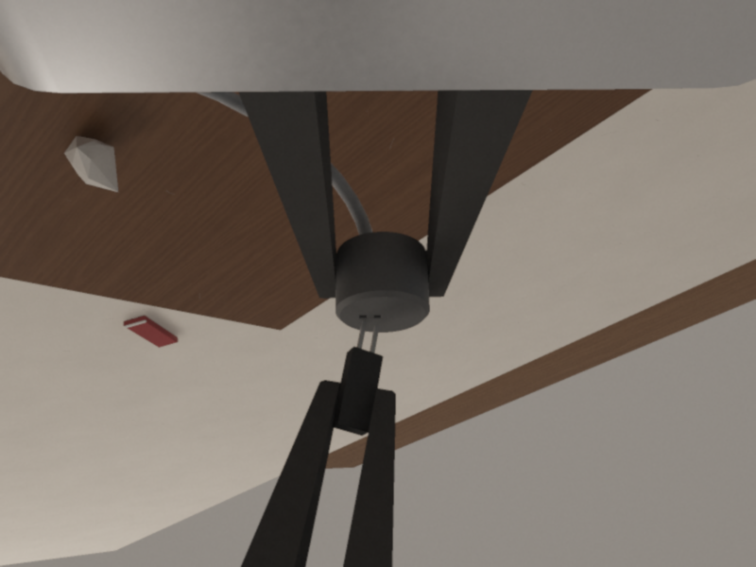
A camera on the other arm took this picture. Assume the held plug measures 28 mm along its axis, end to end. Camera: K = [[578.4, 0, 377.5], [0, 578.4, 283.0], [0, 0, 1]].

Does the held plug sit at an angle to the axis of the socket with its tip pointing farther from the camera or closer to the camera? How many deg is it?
3° farther

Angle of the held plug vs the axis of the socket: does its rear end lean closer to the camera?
yes

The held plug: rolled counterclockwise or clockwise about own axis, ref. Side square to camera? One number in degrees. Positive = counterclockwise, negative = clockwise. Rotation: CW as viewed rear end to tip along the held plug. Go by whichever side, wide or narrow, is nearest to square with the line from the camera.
-19

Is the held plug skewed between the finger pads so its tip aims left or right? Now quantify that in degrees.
0°

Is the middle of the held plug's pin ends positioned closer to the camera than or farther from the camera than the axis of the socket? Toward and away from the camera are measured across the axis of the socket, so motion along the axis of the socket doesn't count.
farther

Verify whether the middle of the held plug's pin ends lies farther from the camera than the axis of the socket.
yes

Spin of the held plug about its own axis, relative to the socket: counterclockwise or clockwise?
clockwise

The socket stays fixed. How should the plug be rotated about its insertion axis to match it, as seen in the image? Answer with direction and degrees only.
counterclockwise 23 degrees

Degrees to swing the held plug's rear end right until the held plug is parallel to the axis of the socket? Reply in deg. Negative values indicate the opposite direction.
10

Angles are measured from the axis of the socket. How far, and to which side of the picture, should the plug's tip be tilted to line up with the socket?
10° to the left

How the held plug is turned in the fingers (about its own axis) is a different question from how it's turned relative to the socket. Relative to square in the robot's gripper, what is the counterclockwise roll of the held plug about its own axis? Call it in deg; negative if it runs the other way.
-23

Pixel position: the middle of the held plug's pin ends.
(370, 323)

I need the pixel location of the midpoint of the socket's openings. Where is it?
(370, 316)

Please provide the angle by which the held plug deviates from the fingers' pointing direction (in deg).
8

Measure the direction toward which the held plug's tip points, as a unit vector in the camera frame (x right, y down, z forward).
[0.16, -0.85, 0.50]

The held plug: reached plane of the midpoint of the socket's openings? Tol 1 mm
yes

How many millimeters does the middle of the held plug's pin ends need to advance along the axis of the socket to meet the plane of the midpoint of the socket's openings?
0.5 mm

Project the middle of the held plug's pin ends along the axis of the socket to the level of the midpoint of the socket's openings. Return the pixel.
(370, 321)
